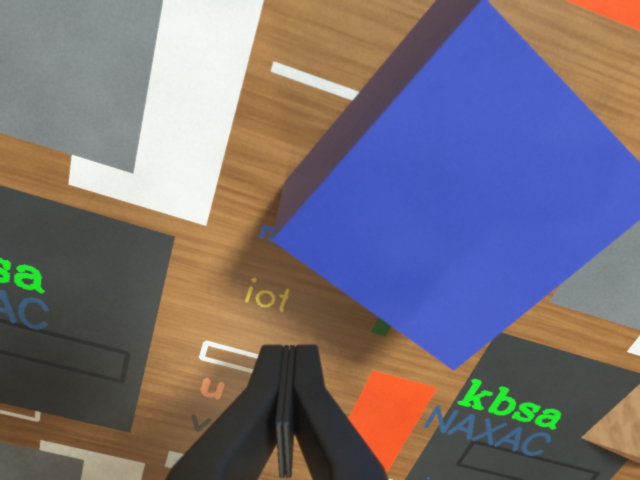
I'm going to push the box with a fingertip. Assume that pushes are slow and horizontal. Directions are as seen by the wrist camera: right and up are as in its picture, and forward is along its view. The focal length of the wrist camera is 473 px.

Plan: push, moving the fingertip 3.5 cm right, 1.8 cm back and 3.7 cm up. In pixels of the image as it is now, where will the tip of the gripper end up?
(423, 244)

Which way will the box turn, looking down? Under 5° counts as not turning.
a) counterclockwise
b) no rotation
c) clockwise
b
